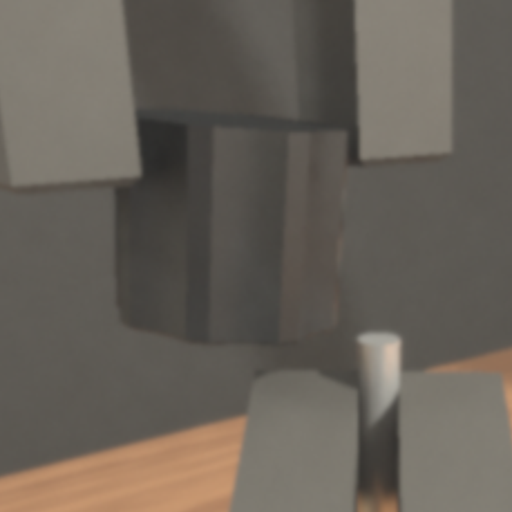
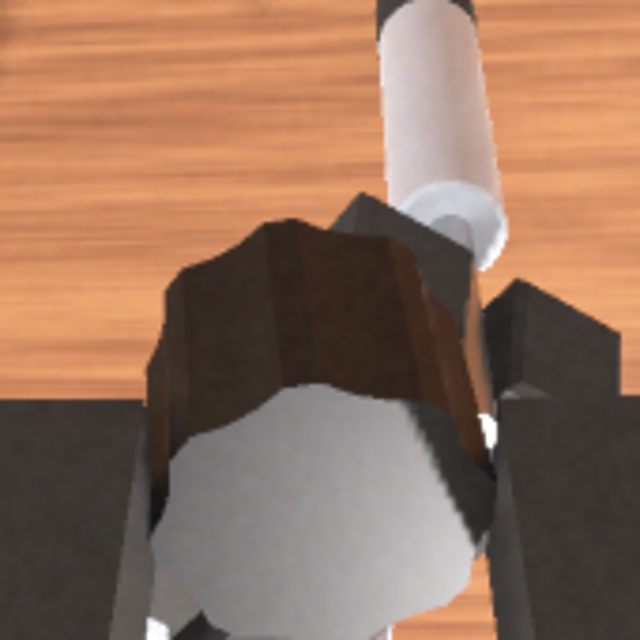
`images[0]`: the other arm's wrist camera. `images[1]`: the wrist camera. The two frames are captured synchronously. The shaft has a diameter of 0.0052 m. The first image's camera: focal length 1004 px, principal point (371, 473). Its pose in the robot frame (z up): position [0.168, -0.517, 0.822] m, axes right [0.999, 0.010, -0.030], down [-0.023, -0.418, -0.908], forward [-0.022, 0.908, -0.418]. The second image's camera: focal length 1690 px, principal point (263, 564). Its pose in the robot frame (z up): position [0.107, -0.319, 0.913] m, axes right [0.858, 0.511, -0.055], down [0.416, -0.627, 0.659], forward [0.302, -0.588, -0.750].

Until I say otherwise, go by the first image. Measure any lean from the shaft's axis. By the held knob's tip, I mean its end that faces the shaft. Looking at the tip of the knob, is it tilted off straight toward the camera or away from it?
Toward
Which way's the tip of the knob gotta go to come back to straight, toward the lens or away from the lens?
Away
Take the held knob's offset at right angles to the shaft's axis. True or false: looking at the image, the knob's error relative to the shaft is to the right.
False
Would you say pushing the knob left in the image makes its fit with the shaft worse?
Yes
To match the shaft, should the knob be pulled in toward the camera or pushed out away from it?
Pulled in
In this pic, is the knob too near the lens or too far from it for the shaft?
Too far
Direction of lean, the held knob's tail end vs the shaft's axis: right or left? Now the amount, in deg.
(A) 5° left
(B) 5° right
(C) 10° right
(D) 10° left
B
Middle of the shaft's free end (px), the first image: (378, 339)
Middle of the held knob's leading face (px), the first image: (226, 317)
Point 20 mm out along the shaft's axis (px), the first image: (380, 174)
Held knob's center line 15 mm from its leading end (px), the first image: (229, 194)
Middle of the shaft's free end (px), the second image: (470, 434)
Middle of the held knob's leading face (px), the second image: (301, 352)
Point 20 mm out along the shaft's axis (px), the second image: (485, 579)
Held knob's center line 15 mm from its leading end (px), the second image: (315, 458)
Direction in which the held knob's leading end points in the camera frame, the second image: [-0.06, -0.67, 0.74]
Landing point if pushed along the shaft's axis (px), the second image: (301, 336)
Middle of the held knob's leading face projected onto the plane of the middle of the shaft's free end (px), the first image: (227, 335)
